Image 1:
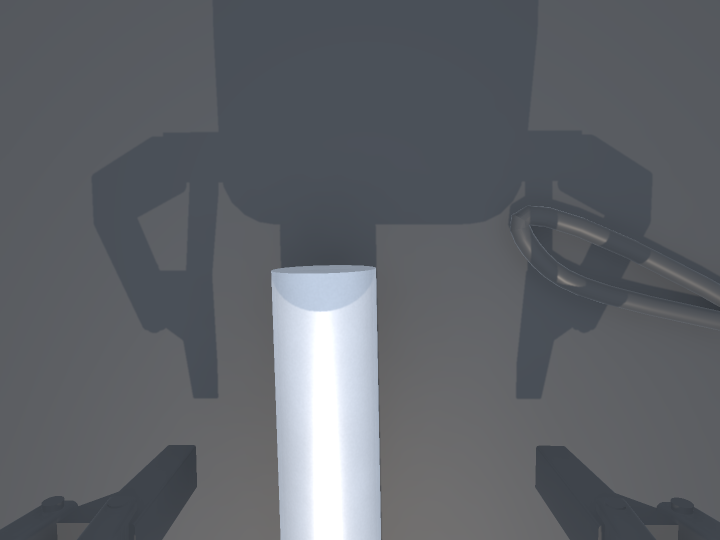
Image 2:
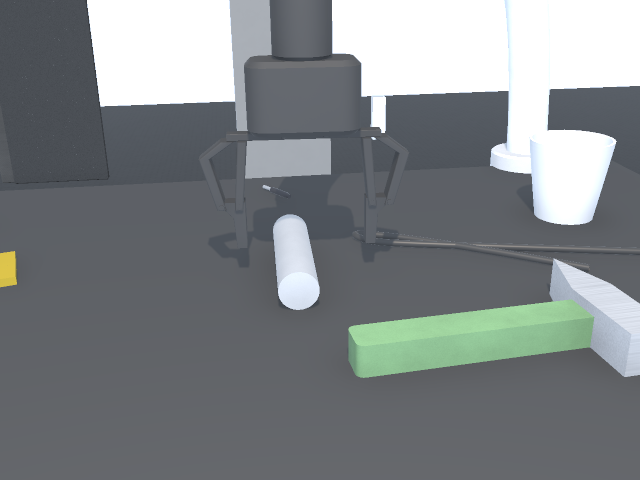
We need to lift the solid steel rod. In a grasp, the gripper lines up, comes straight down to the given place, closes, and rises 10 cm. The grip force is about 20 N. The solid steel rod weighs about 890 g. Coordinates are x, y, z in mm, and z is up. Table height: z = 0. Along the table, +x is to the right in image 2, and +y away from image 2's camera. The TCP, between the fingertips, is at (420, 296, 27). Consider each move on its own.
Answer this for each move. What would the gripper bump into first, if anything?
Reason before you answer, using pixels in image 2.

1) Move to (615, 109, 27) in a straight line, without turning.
Path of the gripper's tip: (306, 242) to (607, 347)
Height above the table: 27 mm to 27 mm
After 42 mm, a finger hits the solid steel rod at (280, 254).
Answer: The solid steel rod

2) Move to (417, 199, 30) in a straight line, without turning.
Path of the gripper's tip: (306, 242) to (300, 285)
Height above the table: 27 mm to 30 mm
Nothing is in the way.
Answer: Nothing
